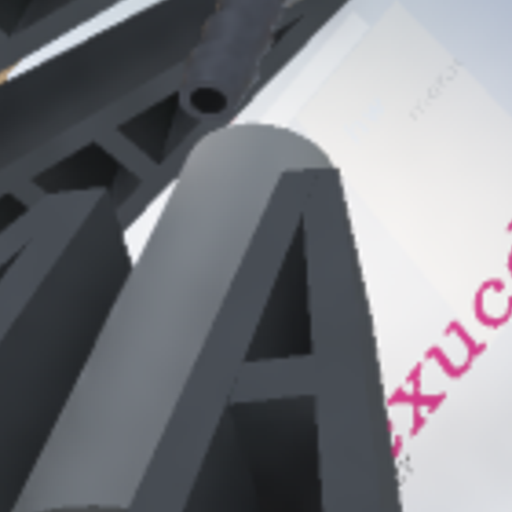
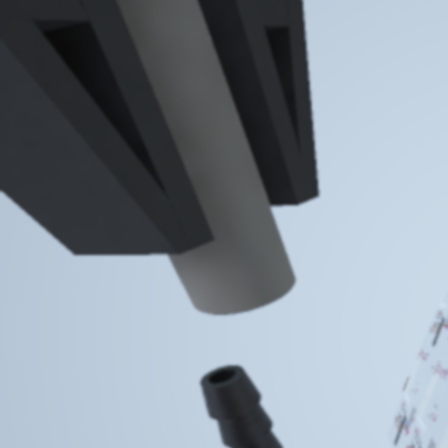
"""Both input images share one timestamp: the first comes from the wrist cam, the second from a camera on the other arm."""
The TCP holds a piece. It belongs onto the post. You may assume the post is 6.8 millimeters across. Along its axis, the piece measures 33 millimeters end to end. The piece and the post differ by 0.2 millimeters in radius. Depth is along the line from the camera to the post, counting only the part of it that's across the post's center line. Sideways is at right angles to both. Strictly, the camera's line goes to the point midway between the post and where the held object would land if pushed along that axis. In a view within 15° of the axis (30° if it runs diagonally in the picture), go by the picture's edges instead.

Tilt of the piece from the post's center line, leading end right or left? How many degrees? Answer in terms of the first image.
2° right
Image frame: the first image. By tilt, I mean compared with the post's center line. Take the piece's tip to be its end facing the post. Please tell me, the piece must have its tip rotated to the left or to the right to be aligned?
To the left.
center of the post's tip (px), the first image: (208, 100)
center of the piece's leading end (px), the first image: (264, 173)
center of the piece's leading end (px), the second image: (247, 291)
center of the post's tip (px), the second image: (222, 376)
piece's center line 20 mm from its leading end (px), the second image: (181, 137)
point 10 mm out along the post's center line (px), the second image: (192, 311)
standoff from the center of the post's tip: 0.9 cm
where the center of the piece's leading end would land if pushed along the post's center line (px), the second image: (268, 348)
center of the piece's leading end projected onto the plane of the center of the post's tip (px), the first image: (289, 102)
